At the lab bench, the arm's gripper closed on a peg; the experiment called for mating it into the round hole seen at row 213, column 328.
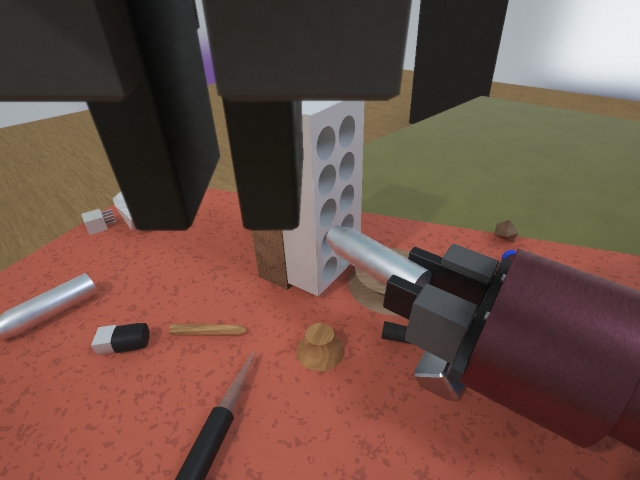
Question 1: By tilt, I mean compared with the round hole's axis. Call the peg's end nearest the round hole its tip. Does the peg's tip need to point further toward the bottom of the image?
Yes
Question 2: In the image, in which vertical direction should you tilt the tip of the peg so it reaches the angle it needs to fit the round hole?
Down
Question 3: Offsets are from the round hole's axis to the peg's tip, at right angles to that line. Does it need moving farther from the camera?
Yes.
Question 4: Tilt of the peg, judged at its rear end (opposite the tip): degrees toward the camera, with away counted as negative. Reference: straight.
7.9°
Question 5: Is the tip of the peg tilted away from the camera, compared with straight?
Yes
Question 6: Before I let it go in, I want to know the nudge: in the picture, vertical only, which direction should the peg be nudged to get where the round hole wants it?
Up
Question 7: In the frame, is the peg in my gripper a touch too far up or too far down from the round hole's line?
down
